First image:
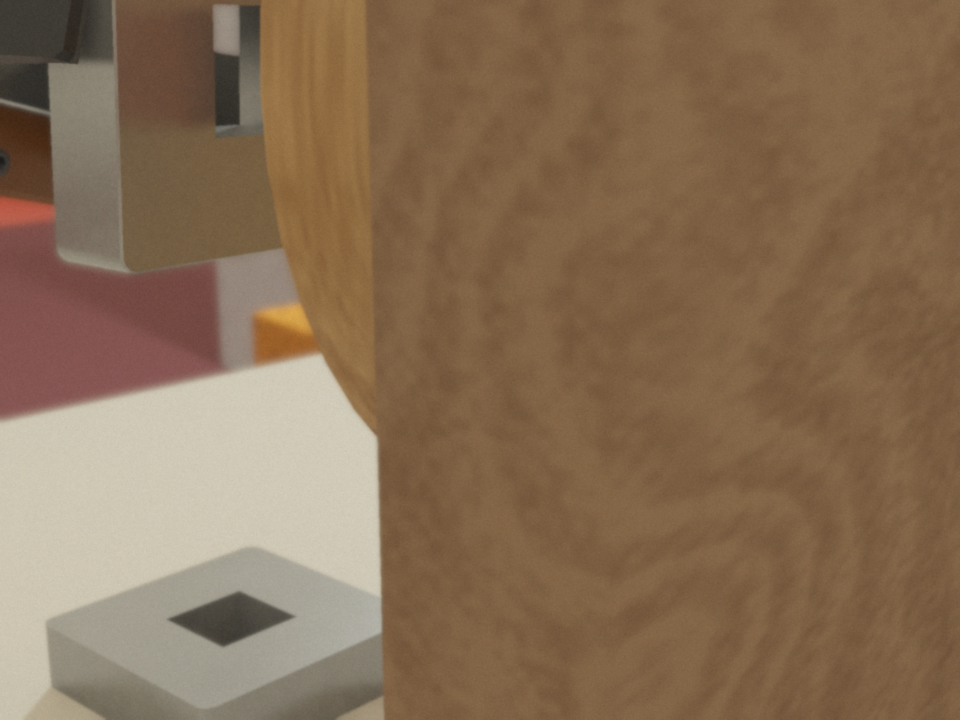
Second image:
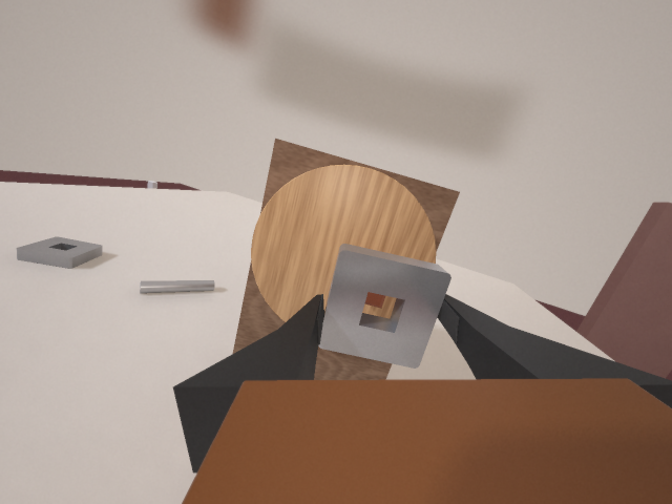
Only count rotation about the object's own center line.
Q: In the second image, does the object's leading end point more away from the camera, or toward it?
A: away
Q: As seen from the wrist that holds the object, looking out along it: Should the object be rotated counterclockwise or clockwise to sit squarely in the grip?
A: counterclockwise
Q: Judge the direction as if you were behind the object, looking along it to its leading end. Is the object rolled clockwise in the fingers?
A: yes
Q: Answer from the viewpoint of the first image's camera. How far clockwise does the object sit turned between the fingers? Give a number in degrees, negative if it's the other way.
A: -15
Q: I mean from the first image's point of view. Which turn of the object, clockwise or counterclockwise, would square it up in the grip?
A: clockwise
